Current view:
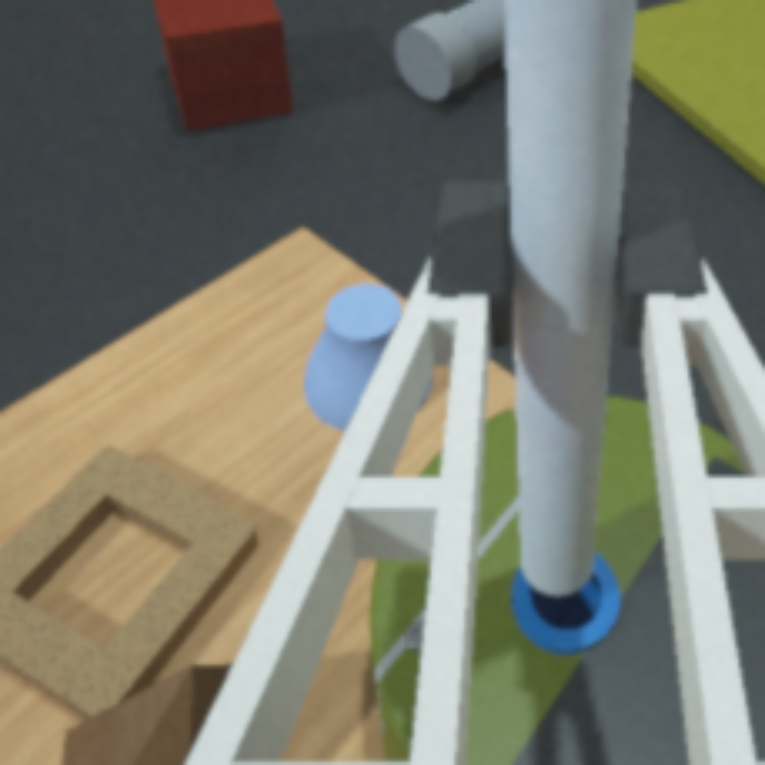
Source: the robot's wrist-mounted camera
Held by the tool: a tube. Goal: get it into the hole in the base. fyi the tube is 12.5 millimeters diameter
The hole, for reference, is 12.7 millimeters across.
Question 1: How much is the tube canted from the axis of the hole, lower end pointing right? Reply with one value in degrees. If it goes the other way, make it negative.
4
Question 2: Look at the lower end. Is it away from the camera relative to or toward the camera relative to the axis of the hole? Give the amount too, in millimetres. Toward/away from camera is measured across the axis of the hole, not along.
Away, 1.4 mm
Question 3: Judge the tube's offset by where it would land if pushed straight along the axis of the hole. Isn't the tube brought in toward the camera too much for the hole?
No
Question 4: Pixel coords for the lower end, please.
(557, 558)
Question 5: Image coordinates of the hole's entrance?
(566, 592)
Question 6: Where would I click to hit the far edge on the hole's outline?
(572, 558)
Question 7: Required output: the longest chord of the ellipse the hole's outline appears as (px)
74 px
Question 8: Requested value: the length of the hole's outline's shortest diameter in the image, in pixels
70 px
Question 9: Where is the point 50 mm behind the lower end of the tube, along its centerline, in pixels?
(561, 370)
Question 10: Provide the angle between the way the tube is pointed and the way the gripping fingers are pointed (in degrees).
90°
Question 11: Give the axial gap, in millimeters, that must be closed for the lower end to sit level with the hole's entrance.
8.2 mm
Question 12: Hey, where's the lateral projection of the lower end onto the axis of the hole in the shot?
(570, 569)
